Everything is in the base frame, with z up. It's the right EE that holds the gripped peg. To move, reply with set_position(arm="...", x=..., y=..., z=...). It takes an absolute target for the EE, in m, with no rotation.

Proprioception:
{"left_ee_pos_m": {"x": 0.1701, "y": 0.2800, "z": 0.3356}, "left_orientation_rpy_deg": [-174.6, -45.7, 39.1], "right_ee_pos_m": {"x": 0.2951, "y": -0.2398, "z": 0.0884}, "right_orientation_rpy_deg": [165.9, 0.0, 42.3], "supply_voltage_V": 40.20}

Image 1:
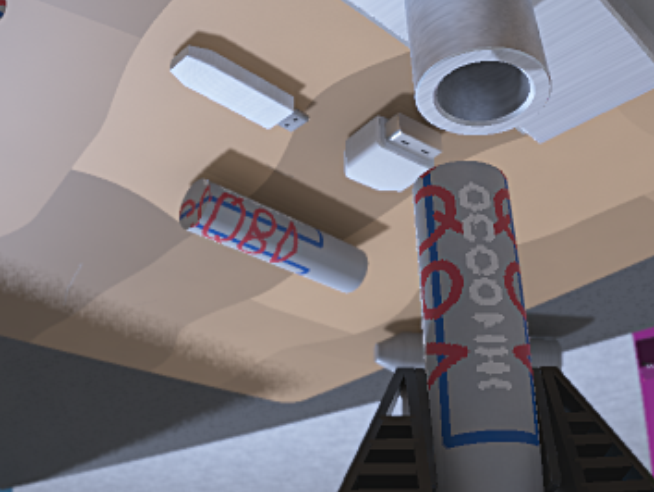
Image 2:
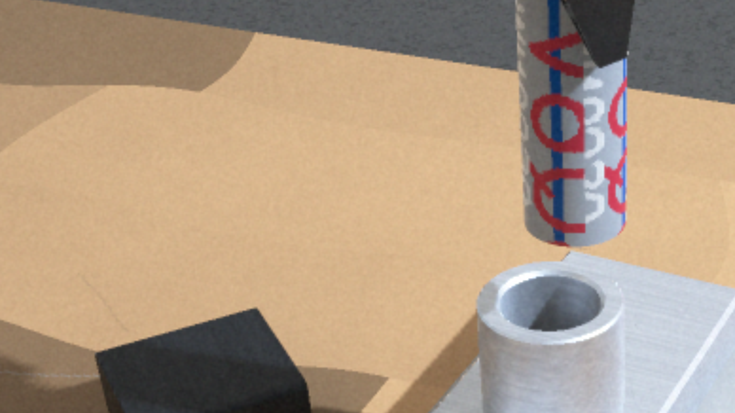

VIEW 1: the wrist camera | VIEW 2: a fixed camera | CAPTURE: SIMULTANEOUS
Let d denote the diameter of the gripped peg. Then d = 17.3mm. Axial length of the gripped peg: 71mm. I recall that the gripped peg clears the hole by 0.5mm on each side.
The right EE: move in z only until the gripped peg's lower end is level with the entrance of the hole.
set_position(arm="right", x=0.2951, y=-0.2398, z=0.0688)
